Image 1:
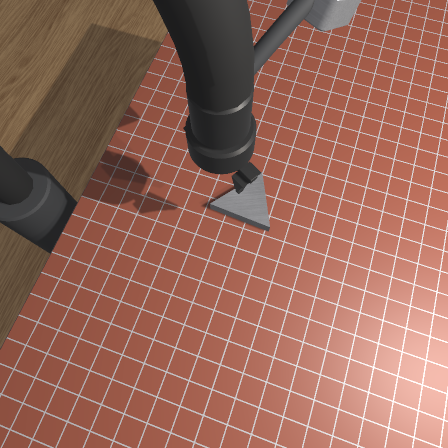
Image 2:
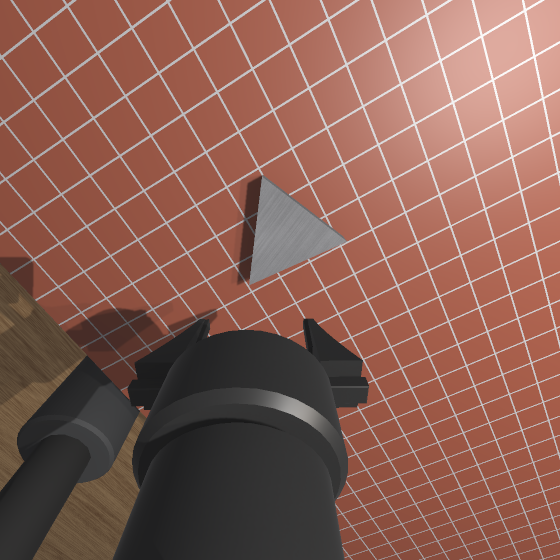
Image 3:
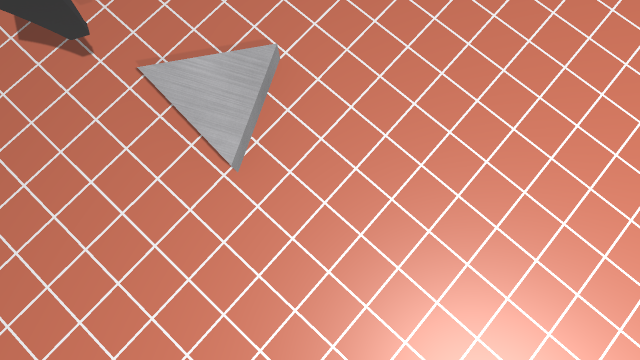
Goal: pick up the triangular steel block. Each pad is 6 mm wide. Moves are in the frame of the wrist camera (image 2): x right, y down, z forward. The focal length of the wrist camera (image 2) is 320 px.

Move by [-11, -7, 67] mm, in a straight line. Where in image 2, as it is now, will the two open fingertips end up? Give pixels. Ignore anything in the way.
[214, 301] and [281, 301]

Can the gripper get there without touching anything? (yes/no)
yes

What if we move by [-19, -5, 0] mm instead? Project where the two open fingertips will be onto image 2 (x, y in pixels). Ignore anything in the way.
[174, 313] and [267, 312]
